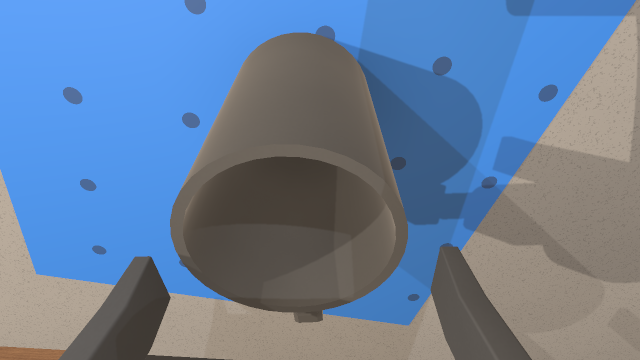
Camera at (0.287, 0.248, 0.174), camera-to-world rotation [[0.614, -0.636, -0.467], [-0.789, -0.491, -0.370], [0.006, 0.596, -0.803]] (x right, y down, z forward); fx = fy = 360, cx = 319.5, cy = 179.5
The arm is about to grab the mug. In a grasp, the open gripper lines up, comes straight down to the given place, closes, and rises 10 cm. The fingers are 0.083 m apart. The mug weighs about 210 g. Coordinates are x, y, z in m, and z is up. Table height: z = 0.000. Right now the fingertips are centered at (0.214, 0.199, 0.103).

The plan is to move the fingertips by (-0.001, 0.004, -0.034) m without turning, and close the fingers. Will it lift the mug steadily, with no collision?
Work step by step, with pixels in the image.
Open fingertips: (180, 202) and (400, 194)
Their height above the table: 0.069 m
Way in: clear.
The fingers overlap it by 0.031 m from their tips.
Width at the pads: 0.067 m
Once gripped, the pads press on it head-on.
Weight: about 210 g
Center of mass: (299, 159), 0.003 m horizontally from the middle of where it's gripped
The pads can hold that.
Answer: Yes.

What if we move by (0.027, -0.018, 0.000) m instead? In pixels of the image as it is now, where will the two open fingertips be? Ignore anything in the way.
(261, 255) and (551, 246)

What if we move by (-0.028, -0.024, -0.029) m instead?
(211, 277) and (405, 271)
